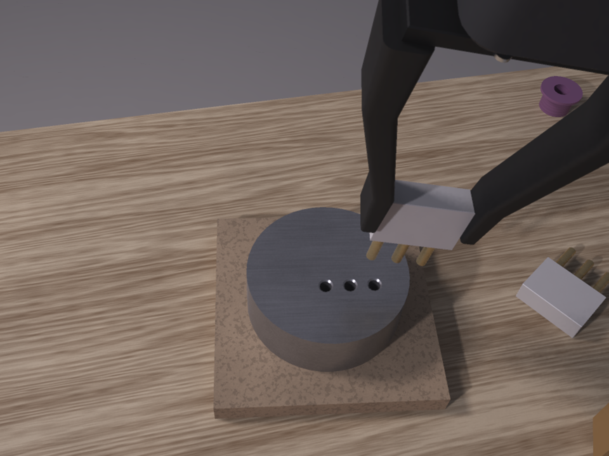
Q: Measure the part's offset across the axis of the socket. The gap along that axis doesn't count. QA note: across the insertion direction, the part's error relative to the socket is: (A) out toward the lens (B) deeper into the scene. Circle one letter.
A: B
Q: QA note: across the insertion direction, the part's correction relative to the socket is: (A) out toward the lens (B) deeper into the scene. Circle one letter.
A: A
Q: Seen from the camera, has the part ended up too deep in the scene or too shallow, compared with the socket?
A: Too deep
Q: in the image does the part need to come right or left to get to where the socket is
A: left
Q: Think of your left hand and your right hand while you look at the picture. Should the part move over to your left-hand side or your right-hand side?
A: It should move over to the left-hand side.
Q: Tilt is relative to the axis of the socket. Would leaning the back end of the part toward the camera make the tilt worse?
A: No
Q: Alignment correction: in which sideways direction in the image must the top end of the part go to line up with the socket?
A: Left
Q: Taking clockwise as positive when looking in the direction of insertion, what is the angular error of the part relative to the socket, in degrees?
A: 4°
